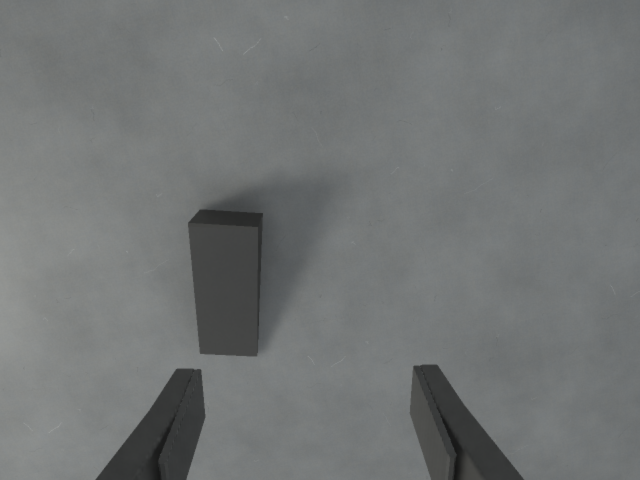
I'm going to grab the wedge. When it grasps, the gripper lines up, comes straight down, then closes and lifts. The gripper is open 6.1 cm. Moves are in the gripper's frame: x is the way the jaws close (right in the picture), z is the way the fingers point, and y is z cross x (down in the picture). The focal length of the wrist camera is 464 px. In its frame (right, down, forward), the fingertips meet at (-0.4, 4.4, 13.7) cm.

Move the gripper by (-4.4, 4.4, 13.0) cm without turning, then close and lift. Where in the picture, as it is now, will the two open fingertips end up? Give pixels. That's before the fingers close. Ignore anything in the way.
(180, 320) and (284, 319)

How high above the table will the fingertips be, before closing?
1.7 cm

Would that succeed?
No.
